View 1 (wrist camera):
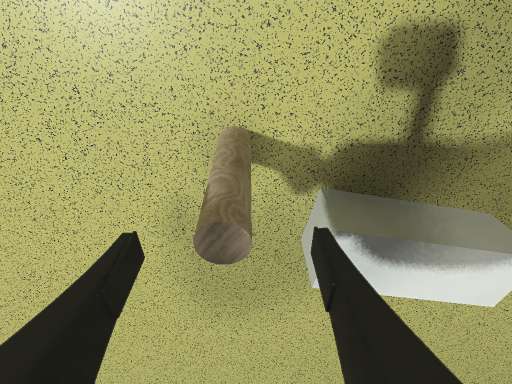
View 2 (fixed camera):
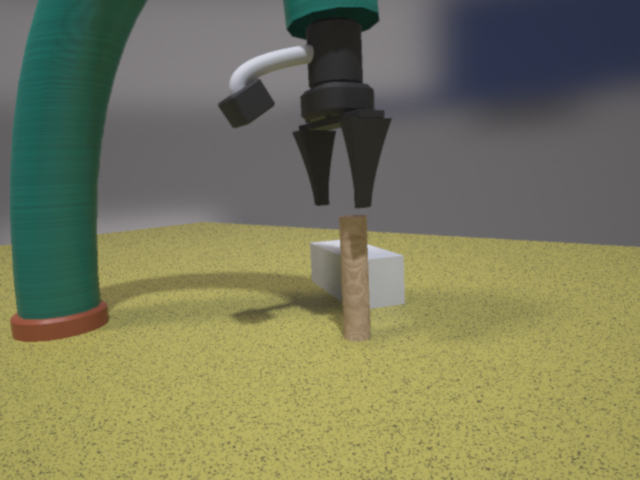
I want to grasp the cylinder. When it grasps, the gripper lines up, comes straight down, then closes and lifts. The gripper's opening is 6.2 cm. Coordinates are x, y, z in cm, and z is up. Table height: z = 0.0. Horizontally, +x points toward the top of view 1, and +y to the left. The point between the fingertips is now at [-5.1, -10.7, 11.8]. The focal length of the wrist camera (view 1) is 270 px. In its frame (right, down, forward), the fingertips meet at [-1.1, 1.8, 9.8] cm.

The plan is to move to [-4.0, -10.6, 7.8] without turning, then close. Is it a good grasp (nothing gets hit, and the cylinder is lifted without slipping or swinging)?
No.

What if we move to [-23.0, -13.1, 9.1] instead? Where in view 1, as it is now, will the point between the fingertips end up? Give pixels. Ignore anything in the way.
[272, 382]

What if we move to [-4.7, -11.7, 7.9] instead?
[254, 179]
